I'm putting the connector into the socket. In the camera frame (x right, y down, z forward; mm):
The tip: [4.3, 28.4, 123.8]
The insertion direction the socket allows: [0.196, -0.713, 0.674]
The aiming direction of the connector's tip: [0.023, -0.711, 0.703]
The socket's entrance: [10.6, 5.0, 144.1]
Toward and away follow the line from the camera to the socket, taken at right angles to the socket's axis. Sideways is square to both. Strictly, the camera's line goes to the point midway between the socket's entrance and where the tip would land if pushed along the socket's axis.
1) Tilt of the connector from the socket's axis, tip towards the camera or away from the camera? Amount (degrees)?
2.1° away
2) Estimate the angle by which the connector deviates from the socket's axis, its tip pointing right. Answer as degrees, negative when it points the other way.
-9.8
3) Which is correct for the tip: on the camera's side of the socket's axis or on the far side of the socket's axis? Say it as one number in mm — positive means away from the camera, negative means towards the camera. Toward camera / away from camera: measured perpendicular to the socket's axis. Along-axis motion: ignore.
1.3
